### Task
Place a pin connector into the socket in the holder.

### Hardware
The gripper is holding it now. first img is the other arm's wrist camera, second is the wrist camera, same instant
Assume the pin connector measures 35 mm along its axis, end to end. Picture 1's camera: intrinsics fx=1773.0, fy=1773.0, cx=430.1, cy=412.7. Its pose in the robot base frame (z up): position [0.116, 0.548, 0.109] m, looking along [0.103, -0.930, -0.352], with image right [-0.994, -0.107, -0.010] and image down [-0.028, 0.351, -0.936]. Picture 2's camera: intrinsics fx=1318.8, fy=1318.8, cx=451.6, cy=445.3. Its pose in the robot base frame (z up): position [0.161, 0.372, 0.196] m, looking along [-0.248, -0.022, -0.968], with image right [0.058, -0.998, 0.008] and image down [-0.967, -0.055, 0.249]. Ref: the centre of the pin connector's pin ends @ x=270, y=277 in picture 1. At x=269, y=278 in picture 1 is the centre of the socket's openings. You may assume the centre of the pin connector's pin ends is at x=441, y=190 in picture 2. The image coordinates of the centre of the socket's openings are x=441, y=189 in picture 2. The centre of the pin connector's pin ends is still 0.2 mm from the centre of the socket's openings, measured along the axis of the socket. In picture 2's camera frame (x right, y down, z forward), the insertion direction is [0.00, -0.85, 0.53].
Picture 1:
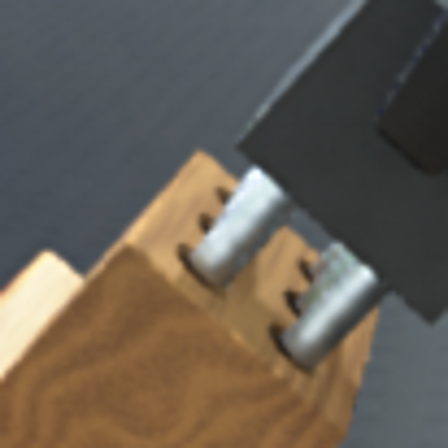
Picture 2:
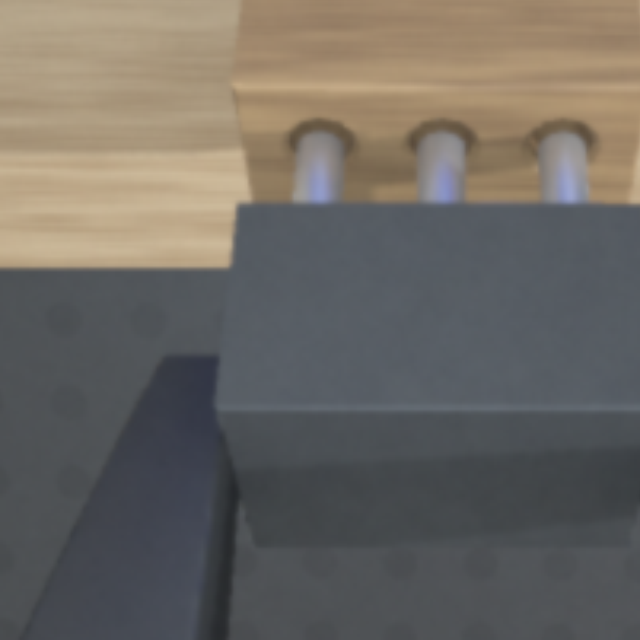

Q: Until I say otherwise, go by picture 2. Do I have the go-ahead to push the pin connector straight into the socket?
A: Yes. It's lined up and straight, so push it straight in.
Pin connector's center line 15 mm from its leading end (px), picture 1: x=366, y=176
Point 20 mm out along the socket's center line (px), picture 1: x=397, y=142
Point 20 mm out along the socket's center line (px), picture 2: x=441, y=344
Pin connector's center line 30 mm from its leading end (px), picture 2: x=441, y=435
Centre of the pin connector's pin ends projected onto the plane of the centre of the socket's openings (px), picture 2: x=441, y=189
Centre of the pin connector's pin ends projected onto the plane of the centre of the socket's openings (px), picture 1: x=269, y=278
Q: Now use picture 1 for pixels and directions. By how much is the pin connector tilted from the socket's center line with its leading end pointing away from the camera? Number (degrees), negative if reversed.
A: 0
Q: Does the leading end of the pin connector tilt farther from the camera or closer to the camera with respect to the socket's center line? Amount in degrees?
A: 0°
